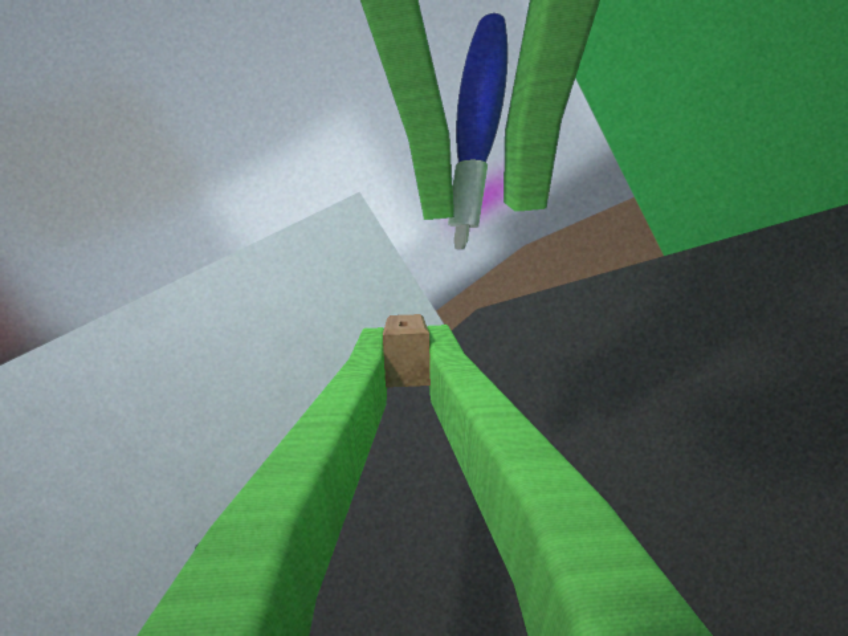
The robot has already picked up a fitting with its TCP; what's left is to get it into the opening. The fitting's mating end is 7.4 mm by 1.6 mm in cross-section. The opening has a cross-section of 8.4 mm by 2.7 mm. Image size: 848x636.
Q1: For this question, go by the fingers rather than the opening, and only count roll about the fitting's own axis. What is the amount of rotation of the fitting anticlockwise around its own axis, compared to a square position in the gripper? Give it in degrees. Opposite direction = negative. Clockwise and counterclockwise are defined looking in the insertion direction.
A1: +24
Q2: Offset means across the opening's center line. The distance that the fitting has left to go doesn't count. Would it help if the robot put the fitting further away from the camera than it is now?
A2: Yes
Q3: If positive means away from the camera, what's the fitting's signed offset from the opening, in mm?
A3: -5.4 mm
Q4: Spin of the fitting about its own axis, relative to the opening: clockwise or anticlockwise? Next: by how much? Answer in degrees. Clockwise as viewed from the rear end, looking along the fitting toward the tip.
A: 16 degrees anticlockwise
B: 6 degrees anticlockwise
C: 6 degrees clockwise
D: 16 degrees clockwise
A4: A
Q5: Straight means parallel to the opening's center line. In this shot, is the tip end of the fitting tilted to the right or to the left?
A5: It's tilted to the left.
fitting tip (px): (459, 249)
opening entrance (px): (403, 323)
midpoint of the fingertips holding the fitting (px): (480, 209)
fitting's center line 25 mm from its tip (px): (472, 158)
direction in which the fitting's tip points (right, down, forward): [-0.12, 0.98, 0.18]
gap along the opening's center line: 23.0 mm
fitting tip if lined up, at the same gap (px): (400, 251)
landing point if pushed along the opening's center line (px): (459, 326)
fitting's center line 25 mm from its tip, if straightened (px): (458, 157)
